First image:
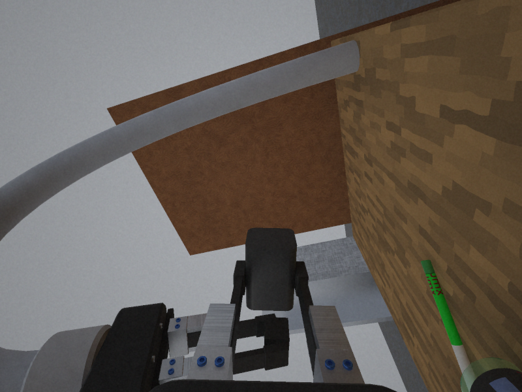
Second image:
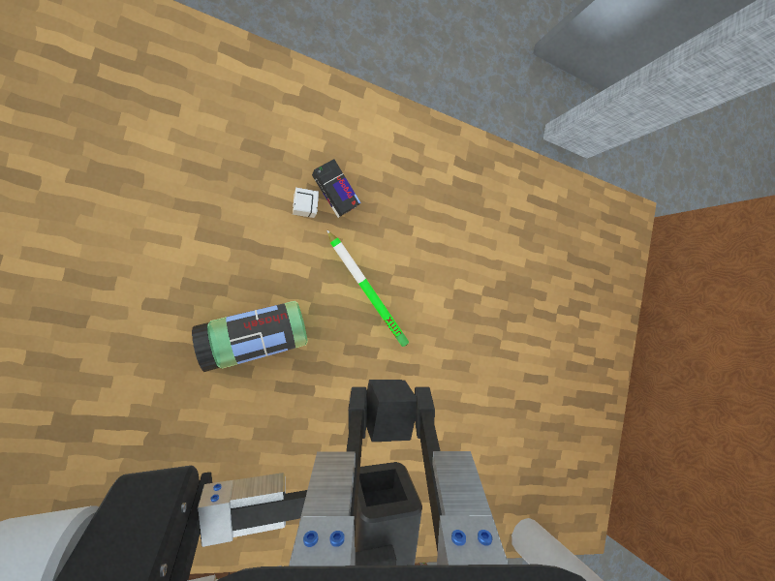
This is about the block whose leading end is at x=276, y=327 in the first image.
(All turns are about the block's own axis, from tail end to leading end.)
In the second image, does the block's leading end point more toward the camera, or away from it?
away
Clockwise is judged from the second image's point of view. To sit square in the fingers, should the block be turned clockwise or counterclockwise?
clockwise
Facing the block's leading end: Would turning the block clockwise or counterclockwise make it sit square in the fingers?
counterclockwise
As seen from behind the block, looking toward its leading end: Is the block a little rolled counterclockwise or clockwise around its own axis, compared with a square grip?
counterclockwise
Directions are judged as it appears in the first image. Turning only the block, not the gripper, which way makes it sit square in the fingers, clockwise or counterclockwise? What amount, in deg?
counterclockwise, 16 deg
